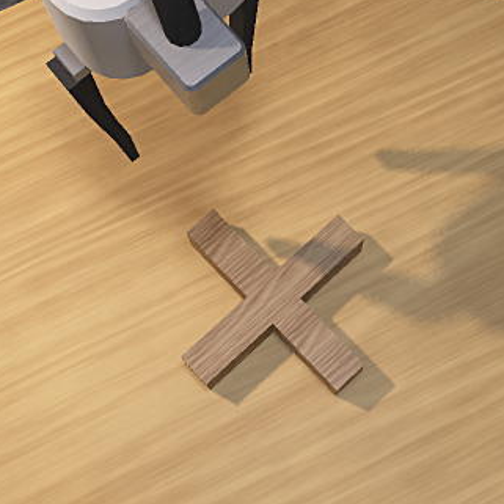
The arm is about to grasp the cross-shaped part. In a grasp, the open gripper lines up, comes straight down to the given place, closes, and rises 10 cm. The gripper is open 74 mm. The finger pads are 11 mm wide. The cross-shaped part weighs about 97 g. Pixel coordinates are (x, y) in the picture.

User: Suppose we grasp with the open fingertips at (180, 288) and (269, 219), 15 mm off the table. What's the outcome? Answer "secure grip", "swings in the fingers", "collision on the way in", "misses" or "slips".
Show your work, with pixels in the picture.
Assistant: Way in: clear.
The fingers overlap it by 12 mm from their tips.
Width at the pads: 24 mm
Once gripped, the pads press on it head-on.
Weight: about 97 g
Center of mass: (274, 302), 46 mm horizontally from the middle of where it's gripped
The pads can hold that.
Answer: secure grip
